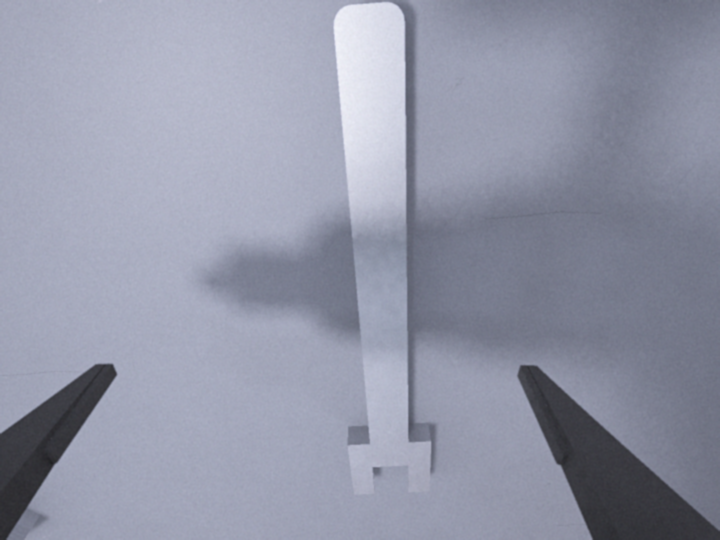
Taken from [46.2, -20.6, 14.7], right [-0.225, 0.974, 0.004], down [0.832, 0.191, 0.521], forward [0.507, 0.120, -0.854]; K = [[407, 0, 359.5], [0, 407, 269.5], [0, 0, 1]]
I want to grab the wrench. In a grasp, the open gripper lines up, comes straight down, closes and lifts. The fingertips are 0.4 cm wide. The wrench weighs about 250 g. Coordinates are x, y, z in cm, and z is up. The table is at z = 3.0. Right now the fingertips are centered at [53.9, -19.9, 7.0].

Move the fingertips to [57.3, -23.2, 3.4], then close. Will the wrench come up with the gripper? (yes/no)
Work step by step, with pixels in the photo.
Open fingertips: [81, 348] and [364, 349]
Their height above the table: 0.4 cm
Way in: a finger hits the wrench at [365, 355].
Answer: no
